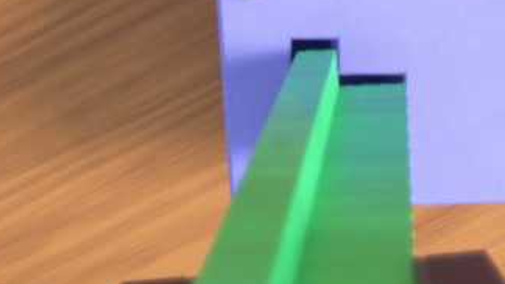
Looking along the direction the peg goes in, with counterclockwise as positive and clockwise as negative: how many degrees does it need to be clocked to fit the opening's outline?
-4°

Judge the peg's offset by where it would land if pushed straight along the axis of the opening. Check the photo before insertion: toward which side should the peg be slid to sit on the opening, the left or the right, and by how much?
The left, 1 mm

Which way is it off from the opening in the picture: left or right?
Right

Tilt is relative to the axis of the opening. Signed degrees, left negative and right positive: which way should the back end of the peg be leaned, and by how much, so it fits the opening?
+6°

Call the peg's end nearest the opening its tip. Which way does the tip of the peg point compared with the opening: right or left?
Right

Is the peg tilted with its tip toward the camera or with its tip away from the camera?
It's tilted 2° with its tip away from the camera.

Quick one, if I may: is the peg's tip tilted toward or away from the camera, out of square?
Away

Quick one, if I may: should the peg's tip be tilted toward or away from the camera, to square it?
Toward
